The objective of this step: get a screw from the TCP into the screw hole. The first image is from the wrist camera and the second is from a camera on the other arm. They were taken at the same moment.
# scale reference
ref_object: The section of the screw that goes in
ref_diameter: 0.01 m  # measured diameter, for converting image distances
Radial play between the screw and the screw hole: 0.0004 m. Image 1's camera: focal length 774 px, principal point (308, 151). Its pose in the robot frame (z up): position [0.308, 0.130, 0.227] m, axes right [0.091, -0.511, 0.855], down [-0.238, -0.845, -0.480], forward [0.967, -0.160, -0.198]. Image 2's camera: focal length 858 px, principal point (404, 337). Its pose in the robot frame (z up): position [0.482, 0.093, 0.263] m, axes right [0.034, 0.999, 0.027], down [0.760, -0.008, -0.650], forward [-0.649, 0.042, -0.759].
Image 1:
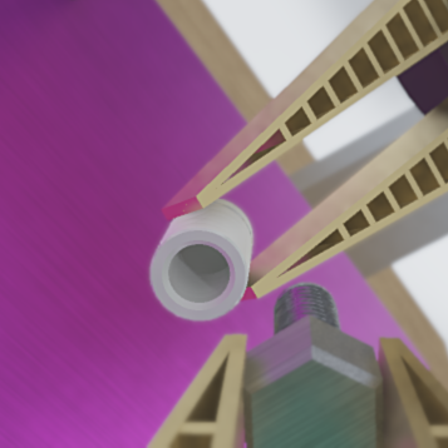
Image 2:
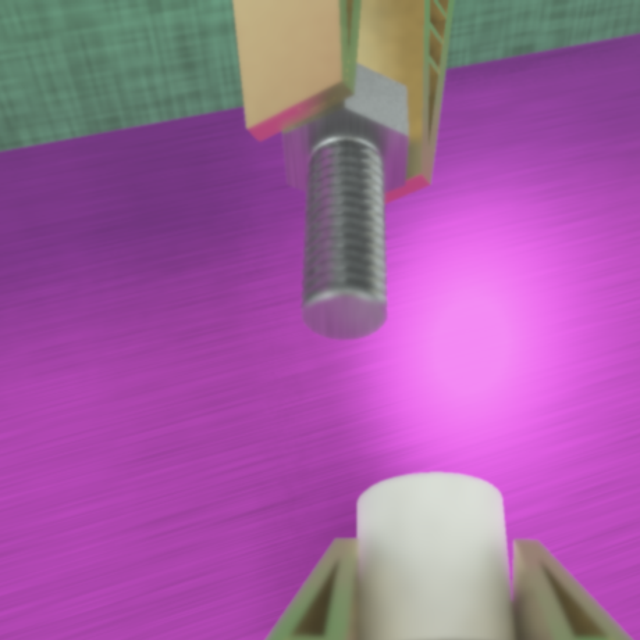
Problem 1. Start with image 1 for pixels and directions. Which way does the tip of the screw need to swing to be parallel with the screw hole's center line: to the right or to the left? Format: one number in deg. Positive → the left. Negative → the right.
0
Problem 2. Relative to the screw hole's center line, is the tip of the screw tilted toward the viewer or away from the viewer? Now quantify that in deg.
0°
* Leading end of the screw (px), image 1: (305, 311)
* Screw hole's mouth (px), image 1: (198, 275)
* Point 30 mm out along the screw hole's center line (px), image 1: (174, 347)
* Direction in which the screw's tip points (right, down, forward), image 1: [-0.03, -0.17, 0.99]
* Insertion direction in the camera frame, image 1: [-0.03, -0.17, 0.99]
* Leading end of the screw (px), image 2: (344, 318)
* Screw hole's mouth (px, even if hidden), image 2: (429, 500)
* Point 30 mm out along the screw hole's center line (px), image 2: (419, 293)
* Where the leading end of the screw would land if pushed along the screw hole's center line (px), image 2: (343, 446)
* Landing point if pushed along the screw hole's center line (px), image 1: (303, 277)
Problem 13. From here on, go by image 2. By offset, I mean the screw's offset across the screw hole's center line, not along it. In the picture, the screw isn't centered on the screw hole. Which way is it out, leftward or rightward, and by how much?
Leftward, 9 mm
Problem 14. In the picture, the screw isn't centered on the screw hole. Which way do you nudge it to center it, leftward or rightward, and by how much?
Rightward, 9 mm
